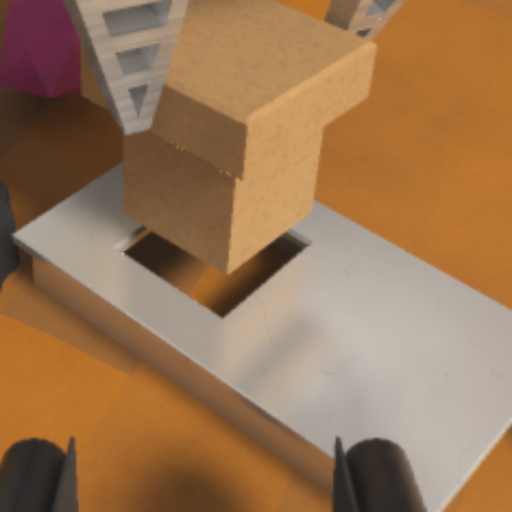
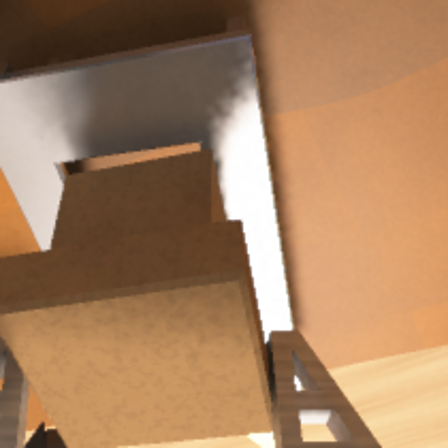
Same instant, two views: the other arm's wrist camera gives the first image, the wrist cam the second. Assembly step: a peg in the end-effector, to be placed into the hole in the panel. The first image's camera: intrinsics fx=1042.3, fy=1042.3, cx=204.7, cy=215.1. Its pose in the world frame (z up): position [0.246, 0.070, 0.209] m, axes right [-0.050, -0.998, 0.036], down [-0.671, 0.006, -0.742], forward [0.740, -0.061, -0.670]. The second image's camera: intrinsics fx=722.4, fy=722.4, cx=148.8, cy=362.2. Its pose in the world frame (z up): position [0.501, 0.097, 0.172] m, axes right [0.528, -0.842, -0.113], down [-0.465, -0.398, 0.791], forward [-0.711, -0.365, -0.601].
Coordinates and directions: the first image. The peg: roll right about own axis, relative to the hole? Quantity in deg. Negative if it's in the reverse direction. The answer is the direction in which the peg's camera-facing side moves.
0
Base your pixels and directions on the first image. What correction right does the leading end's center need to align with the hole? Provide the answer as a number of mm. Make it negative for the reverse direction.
-0.5
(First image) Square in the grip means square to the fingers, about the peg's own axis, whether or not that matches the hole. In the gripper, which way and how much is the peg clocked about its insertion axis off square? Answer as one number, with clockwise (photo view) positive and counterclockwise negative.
-14°
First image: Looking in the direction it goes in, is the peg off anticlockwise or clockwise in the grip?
anticlockwise
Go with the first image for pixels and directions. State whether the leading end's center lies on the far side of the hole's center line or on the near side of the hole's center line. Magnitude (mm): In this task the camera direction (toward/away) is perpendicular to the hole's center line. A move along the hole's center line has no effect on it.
3.7 mm to the far side
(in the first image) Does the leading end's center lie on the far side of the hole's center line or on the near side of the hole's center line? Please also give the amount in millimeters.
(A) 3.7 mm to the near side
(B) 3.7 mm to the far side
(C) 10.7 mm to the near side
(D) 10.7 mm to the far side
B
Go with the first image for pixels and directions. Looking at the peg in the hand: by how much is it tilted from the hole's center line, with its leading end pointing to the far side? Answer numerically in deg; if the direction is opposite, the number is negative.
-4
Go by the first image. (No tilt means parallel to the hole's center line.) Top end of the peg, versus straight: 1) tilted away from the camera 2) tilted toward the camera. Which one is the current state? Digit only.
1
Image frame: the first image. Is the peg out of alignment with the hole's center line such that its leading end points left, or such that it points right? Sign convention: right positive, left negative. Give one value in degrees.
-1
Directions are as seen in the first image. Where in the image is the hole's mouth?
[213, 244]
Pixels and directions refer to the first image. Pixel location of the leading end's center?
[217, 217]
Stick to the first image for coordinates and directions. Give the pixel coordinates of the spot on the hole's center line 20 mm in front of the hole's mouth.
[217, 172]
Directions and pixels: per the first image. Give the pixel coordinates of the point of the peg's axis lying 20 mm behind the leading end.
[223, 139]
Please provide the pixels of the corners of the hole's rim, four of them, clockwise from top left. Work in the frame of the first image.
[118, 246], [206, 182], [307, 242], [221, 315]
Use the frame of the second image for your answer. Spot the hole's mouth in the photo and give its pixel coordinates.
[145, 211]
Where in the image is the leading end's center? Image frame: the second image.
[155, 217]
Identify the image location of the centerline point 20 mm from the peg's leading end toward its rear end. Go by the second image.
[150, 285]
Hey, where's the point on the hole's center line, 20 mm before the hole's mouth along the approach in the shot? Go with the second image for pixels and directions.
[133, 280]
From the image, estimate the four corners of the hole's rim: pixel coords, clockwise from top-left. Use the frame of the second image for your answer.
[58, 165], [198, 145], [224, 254], [100, 266]
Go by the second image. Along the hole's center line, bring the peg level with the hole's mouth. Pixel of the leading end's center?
[157, 202]
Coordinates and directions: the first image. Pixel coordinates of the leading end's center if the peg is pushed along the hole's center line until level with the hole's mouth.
[216, 232]
